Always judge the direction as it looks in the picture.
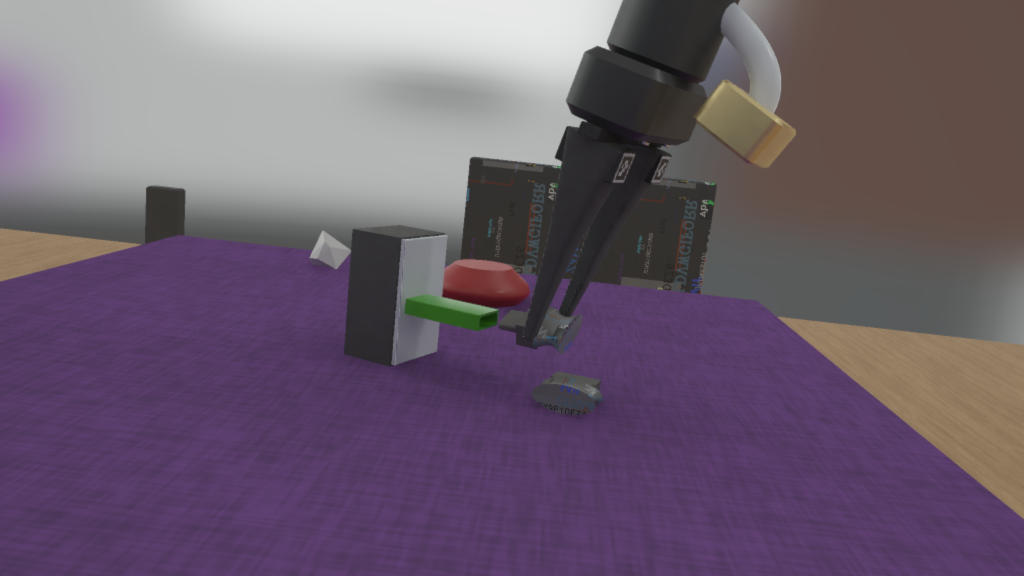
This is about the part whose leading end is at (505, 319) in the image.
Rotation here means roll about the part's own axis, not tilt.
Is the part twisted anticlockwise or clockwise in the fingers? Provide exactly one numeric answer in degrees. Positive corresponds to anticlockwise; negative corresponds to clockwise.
19
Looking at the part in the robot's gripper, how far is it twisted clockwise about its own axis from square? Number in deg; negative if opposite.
-19
